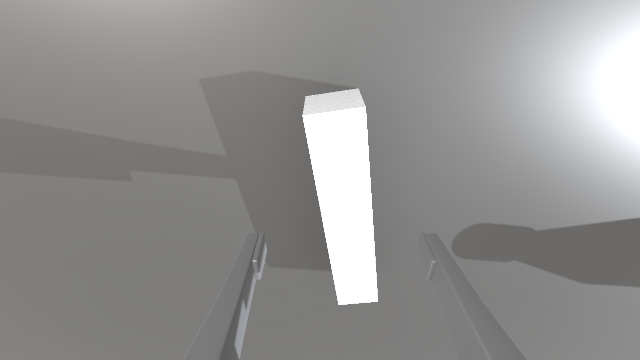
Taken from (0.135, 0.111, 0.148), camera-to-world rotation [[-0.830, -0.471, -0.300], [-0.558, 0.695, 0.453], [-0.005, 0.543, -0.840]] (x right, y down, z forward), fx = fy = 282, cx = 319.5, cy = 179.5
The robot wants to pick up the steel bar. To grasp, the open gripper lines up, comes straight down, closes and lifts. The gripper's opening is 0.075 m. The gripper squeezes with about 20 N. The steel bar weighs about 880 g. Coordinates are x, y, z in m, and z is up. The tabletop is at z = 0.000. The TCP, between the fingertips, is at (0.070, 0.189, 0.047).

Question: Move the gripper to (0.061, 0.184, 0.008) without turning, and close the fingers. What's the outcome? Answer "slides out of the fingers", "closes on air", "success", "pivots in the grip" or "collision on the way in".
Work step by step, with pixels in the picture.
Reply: Open fingertips: (293, 196) and (415, 196)
Their height above the table: 0.008 m
Way in: clear.
The fingers overlap it by 0.021 m from their tips.
Width at the pads: 0.028 m
Once gripped, the pads press on it about 5° from head-on.
Weight: about 880 g
Center of mass: (346, 213), 0.008 m horizontally from the middle of where it's gripped
The pads can hold that.
Answer: success

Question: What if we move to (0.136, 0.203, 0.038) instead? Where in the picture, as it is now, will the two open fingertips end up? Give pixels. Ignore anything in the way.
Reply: (132, 188) and (289, 188)

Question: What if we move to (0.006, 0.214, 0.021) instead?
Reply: (337, 273) and (448, 273)
